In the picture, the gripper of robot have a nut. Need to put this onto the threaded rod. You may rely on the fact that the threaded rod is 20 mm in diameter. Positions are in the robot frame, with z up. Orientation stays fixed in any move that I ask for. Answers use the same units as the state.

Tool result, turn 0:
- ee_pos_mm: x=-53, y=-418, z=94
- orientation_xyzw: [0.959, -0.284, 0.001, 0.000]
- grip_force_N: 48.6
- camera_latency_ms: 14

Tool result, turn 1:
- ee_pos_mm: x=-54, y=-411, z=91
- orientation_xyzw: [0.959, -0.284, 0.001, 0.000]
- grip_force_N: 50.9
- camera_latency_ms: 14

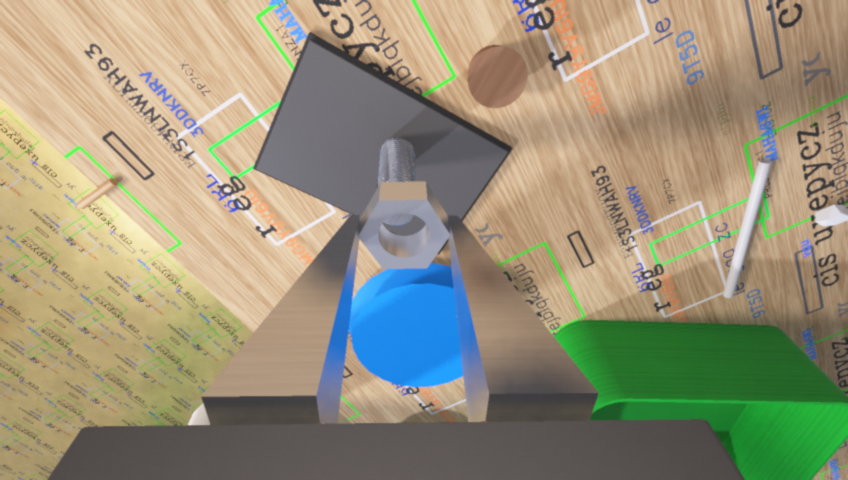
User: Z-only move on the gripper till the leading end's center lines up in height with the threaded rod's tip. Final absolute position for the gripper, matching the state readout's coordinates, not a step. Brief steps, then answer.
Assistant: Now at x=-54, y=-411, z=91
Move by x=0, y=0, z=-12
x: -54 + 0 = -54
y: -411 + 0 = -411
z: 91 - 12 = 79
Final answer: x=-54, y=-411, z=79
